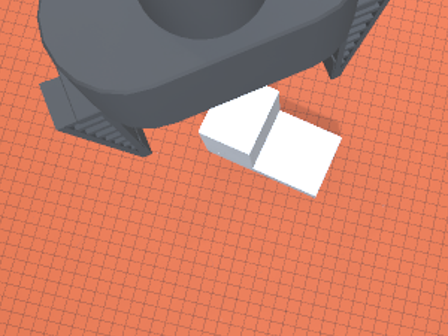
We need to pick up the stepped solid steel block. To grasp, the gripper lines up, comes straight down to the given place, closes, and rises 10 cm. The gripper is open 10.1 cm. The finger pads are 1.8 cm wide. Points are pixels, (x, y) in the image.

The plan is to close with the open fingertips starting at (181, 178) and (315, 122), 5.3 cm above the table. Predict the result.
It slips out as the fingers close.
